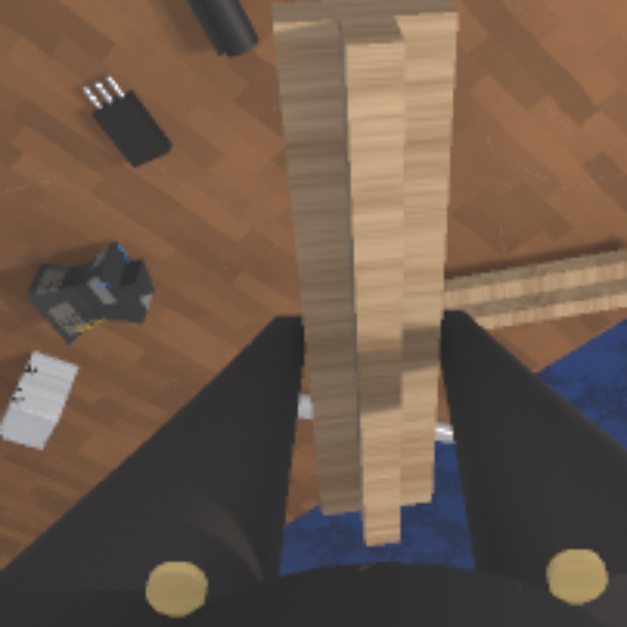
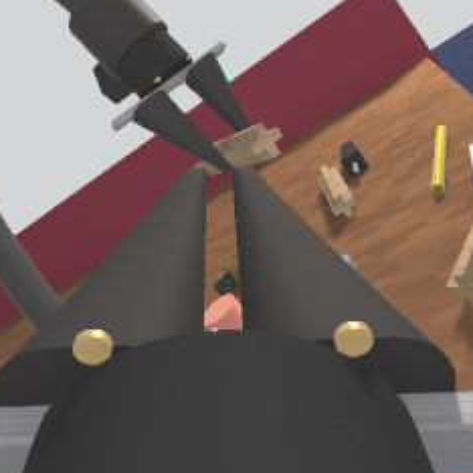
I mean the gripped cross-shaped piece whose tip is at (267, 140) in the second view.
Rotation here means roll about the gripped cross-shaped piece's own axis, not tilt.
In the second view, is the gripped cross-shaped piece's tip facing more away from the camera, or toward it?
Toward
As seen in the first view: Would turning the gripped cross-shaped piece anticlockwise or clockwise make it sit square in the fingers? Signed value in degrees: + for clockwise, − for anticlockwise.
6
